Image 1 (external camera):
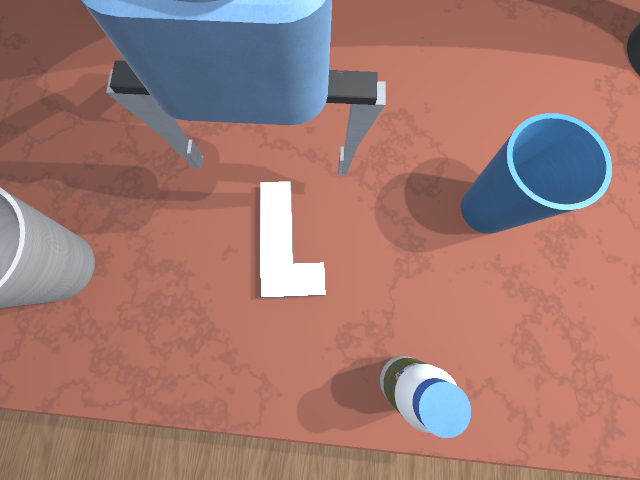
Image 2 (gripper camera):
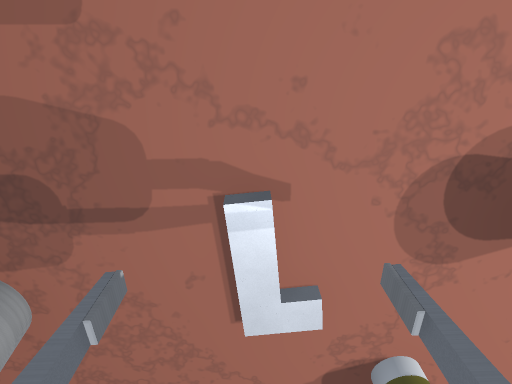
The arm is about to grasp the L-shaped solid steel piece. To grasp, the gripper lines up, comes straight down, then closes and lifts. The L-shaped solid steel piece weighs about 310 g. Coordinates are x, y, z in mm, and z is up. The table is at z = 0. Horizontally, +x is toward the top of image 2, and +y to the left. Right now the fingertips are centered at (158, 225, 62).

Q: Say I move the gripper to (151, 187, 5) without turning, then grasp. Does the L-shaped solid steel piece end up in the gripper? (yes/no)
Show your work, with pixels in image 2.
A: Open fingertips: (233, 221) and (402, 217)
Their height above the table: 5 mm
Way in: a finger hits the L-shaped solid steel piece at (229, 221).
Answer: no

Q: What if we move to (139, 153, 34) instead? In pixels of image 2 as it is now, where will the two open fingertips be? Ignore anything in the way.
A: (300, 269) and (493, 264)

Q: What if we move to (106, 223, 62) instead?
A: (149, 371) and (365, 365)

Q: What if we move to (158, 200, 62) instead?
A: (191, 279) and (445, 272)
